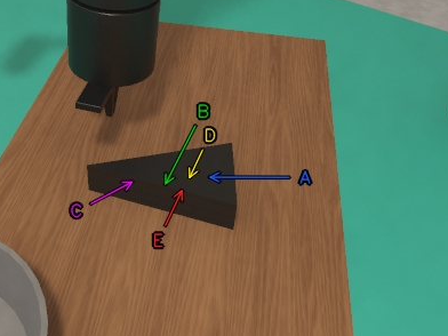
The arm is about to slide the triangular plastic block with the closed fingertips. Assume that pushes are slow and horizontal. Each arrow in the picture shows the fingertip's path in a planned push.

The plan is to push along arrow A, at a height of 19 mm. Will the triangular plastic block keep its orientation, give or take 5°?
Yes

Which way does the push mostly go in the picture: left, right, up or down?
left
